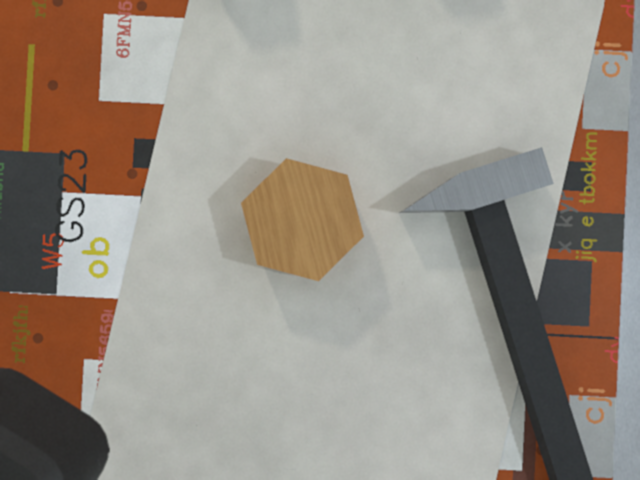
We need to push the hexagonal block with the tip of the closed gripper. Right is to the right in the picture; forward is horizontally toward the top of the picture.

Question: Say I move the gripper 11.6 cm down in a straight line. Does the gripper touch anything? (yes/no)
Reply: yes
